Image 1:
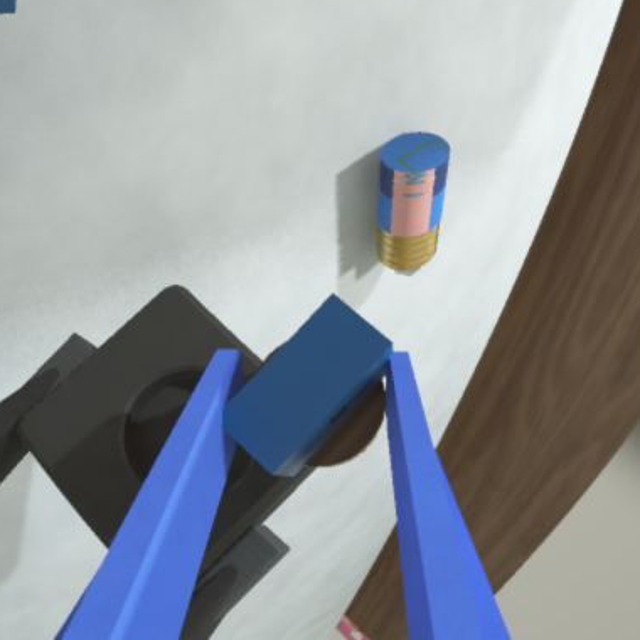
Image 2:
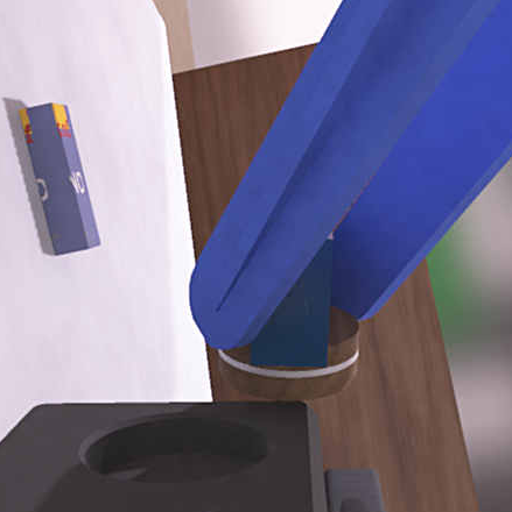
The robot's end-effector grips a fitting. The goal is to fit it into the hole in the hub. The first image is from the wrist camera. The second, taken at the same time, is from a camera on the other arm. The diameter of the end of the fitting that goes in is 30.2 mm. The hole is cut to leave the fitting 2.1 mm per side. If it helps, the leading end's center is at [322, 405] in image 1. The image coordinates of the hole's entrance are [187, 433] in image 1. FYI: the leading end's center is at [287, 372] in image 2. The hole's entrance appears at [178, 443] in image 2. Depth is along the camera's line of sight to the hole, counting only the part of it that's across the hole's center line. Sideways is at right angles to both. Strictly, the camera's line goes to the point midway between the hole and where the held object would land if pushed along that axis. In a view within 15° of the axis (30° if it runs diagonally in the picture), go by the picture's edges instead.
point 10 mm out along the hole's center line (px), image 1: [177, 424]
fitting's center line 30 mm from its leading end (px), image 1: [306, 386]
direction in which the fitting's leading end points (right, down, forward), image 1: [0.06, 0.43, 0.90]
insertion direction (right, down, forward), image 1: [0.00, 0.54, 0.84]
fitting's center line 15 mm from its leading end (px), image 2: [289, 308]
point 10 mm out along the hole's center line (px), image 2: [177, 392]
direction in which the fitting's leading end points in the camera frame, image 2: [-0.04, 0.94, 0.33]
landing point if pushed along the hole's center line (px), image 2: [287, 396]
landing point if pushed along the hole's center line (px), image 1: [323, 410]

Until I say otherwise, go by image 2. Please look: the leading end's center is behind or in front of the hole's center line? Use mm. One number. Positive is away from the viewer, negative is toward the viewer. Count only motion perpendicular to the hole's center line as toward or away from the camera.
26

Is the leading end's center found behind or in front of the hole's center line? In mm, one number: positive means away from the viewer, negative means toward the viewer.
26

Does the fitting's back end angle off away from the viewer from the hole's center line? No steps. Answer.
no

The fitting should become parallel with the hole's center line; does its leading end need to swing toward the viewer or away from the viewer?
toward

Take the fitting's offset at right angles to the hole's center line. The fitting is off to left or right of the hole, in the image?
Right

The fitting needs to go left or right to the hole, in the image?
Left

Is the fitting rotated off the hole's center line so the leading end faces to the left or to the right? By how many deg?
left, 2°

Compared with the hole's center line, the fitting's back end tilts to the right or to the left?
right

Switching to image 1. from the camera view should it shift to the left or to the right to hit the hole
to the left

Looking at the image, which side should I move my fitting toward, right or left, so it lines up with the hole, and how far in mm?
Left, 32 mm
